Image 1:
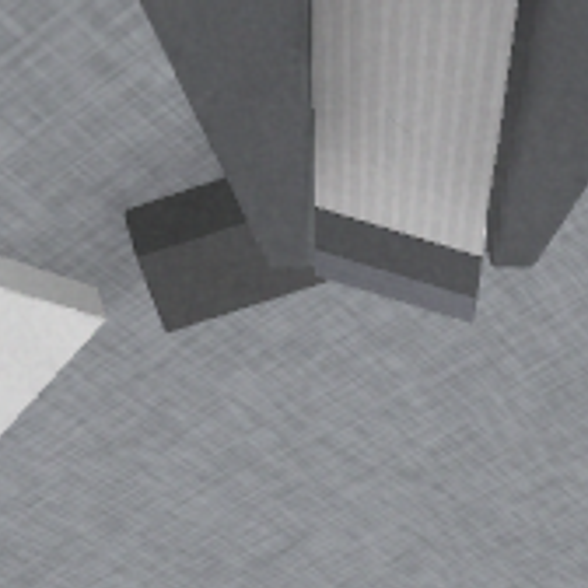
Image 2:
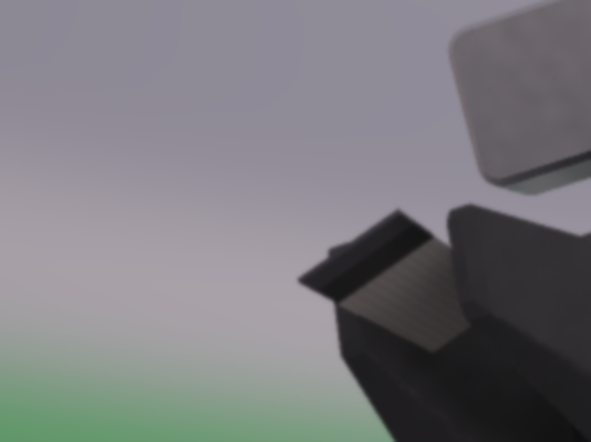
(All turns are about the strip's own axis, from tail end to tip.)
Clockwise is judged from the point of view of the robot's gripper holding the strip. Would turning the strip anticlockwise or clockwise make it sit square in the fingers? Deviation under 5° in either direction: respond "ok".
Anticlockwise
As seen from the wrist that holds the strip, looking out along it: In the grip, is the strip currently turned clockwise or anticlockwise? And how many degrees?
19° clockwise
